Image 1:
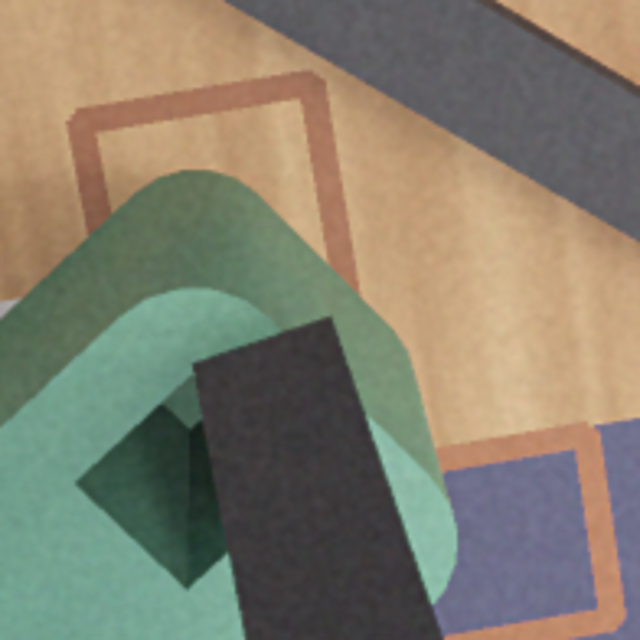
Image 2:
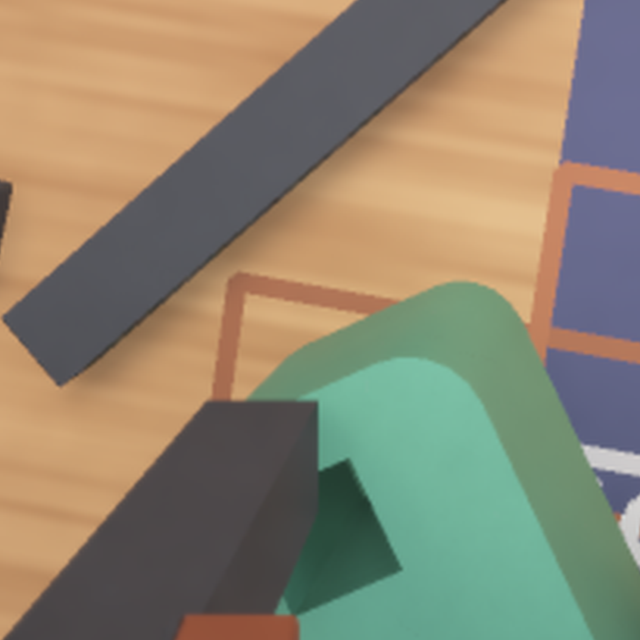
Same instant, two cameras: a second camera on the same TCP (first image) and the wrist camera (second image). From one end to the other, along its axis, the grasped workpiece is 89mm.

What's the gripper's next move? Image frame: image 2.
Swing the grasped workpiece's back end 6° to the left and 3° toward the bottom of the picture, pivoting on its leading end. Turn it 26° anticlockwise, as seen from its back end. Shift the grasped workpiece 4.9 mm to the right and 8.8 mm toward the bottom of the picture. Then guide it straight in.
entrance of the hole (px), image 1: (188, 483)
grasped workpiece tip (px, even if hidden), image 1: (282, 399)
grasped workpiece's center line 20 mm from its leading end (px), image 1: (317, 525)
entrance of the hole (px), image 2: (320, 538)
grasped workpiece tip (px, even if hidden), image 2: (263, 454)
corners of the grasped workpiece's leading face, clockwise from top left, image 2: (212, 403), (314, 404), (313, 505), (212, 504)
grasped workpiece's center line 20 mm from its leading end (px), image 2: (225, 516)
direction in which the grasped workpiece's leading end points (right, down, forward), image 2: [0.00, -0.02, 1.00]
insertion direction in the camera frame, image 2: [0.11, -0.07, 0.99]
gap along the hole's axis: 2.7 mm
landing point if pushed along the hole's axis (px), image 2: (270, 446)
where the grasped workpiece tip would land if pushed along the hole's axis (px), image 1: (281, 387)
